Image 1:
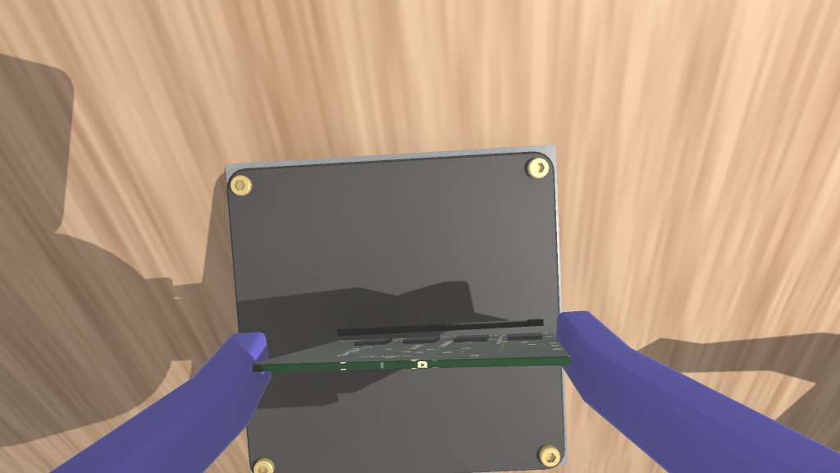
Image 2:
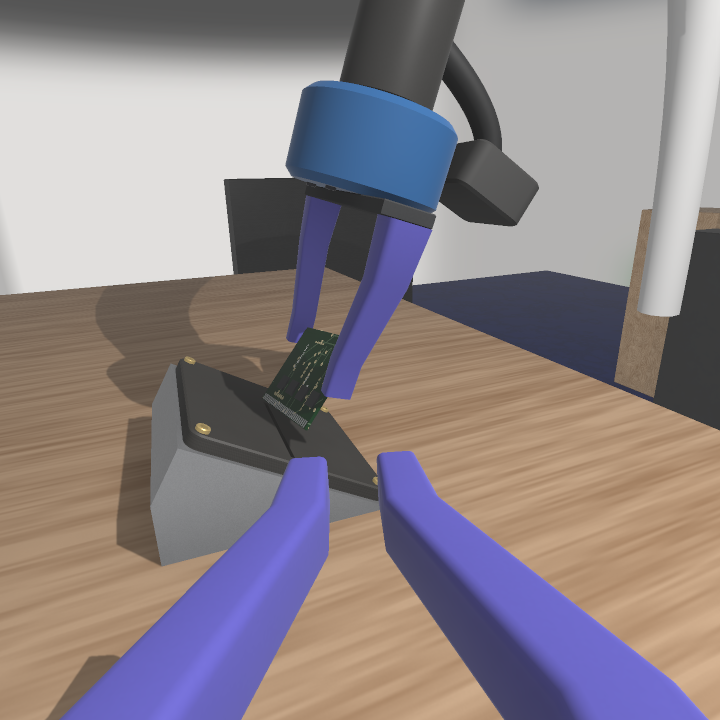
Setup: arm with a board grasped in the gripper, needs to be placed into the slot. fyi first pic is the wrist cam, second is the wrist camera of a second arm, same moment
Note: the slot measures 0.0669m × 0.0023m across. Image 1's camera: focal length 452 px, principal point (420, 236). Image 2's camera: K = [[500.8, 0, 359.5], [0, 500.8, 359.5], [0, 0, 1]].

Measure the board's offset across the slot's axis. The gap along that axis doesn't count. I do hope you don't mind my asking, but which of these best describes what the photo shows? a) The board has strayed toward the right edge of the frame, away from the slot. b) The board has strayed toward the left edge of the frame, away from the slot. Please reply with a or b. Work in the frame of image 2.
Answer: b
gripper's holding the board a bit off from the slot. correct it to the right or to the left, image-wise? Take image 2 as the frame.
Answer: to the right
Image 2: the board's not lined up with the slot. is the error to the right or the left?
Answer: to the left
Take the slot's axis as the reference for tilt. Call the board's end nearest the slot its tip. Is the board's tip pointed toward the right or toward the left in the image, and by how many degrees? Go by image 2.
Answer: Toward the left, 6°
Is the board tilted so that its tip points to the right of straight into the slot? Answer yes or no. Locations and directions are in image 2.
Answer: no
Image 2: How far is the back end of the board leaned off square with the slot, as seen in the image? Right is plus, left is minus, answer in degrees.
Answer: 6°
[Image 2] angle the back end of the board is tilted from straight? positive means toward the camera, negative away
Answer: -14°
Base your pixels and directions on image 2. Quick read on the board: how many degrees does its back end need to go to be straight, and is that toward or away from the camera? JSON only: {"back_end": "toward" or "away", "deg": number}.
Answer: {"back_end": "toward", "deg": 14}
